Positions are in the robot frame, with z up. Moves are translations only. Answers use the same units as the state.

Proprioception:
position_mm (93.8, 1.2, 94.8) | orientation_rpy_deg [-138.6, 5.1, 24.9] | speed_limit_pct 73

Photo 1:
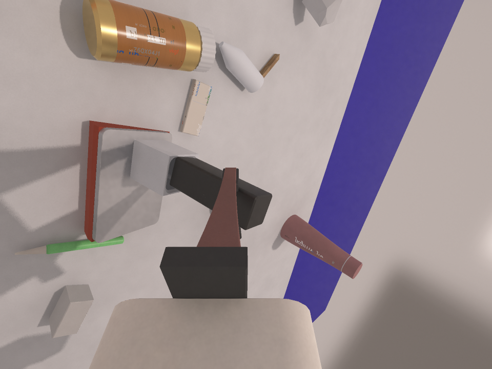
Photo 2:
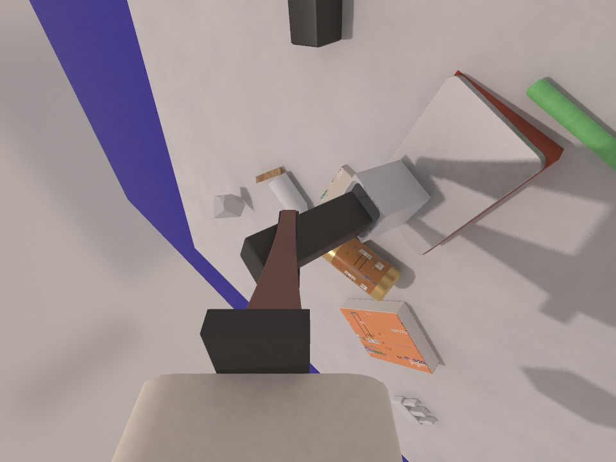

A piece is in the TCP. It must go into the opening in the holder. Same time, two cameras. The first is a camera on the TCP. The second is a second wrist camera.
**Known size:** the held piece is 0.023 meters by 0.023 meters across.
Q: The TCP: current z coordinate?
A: 94.8

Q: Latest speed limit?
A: 73%
